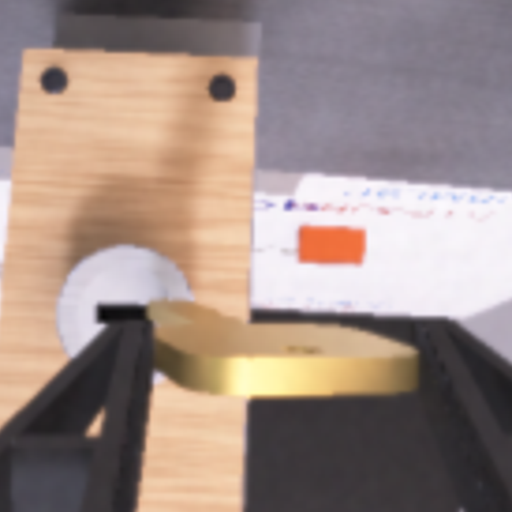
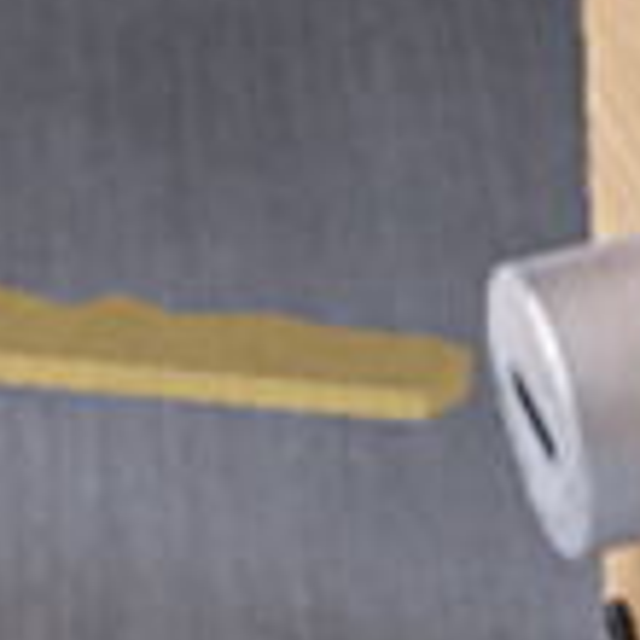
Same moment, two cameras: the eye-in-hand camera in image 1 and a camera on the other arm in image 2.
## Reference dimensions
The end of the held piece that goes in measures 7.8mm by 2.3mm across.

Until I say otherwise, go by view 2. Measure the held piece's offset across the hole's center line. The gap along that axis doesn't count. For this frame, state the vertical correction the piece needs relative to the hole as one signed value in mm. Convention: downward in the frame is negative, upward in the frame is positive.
-3.8 mm
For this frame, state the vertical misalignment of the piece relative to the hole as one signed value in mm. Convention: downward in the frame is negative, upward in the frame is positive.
+3.8 mm
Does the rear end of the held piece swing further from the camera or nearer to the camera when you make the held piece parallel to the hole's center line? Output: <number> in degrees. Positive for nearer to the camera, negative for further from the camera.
4
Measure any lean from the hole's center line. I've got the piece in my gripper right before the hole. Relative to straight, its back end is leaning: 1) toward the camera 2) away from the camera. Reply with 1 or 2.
2
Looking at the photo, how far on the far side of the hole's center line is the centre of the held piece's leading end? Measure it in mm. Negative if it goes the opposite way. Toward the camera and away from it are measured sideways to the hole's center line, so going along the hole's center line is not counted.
5.3
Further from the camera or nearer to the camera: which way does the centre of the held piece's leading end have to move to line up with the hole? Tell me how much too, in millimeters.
Nearer, 5.3 mm
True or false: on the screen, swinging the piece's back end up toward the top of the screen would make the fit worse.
True
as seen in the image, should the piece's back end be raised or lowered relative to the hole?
it should be lowered.
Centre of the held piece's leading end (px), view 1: (169, 306)
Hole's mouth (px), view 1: (125, 314)
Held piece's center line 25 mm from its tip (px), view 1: (220, 329)
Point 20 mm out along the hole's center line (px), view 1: (113, 296)
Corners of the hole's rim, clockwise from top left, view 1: (96, 302), (155, 304), (154, 326), (94, 323)
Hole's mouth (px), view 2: (534, 415)
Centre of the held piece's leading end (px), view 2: (469, 374)
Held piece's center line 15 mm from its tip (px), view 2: (245, 353)
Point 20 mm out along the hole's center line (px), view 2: (238, 496)
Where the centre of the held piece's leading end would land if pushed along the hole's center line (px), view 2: (504, 365)
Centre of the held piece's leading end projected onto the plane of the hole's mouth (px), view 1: (170, 308)
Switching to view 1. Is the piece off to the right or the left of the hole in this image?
The right
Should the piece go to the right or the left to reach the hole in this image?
The left
